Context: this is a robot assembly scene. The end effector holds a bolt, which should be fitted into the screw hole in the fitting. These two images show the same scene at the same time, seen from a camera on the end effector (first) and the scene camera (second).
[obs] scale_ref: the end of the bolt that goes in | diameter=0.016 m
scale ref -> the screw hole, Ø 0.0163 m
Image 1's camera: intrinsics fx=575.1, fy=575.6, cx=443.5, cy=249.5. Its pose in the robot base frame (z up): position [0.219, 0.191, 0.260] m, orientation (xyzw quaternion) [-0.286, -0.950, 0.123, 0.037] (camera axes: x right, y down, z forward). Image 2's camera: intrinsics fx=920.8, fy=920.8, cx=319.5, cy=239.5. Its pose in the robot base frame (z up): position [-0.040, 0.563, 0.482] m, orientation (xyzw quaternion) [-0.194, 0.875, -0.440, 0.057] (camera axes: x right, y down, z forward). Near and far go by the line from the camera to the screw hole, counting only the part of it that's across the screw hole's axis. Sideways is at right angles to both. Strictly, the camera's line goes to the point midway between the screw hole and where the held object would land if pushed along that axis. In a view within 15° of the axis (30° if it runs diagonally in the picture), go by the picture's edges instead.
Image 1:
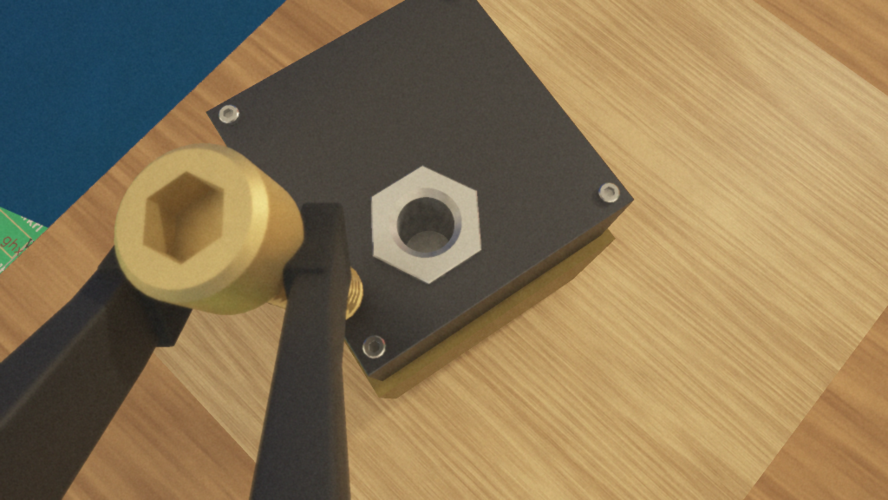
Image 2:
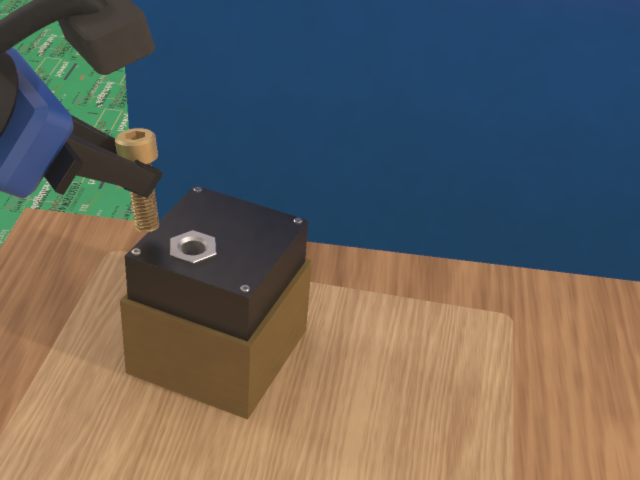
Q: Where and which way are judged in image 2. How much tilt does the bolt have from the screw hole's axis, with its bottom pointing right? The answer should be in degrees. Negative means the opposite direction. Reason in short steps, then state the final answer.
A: Bottom at (147, 226)
50 mm back along its center line: (137, 157)
If it were straight, that would be at (143, 162)
The difference has a component of 6.1 px left
At about 1.64 px/mm, that's 6.1 / 1.64 = 3.7 mm
Its top leans asin(3.7 / 50) = 4° that way, so its bottom points right
Answer: +4

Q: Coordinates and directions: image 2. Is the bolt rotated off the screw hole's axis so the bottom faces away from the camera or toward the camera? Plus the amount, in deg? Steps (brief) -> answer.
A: Bottom at (147, 226)
50 mm back along its center line: (137, 157)
If it were straight, that would be at (143, 162)
The difference has a component of 6.1 px away from the camera
At about 0.87 px/mm, that's 6.1 / 0.87 = 7.0 mm
Its top leans asin(7.0 / 50) = 8° that way, so its bottom points toward the camera
Answer: 8 degrees toward

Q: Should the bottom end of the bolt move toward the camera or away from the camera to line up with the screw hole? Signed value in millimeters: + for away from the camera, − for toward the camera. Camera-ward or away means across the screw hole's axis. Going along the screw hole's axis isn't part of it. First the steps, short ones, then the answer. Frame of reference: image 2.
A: Image 2: bottom at (147, 226), screw hole at (193, 245)
Image 1: bottom at (334, 293), screw hole at (425, 222)
Let g be the gap along the axis, d the offset away from image 2's camera, and s the offset to the right in image 2
s ≈ -28.9 mm
In image 2 it looks 12.7 mm out along the axis: 0.79 g + 0.62 d + 0.02 s = 12.7
In image 1 it looks -24.9 mm across the axis (right is positive): -0.86 d + 0.52 s = -24.9
Solving: g = 7.8 mm, d = 11.5 mm
Answer: -11.5
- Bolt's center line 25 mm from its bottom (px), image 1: (294, 272)
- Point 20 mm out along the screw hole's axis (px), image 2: (192, 221)
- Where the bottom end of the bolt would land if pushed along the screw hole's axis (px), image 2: (147, 236)
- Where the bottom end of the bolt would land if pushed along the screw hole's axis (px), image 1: (339, 298)
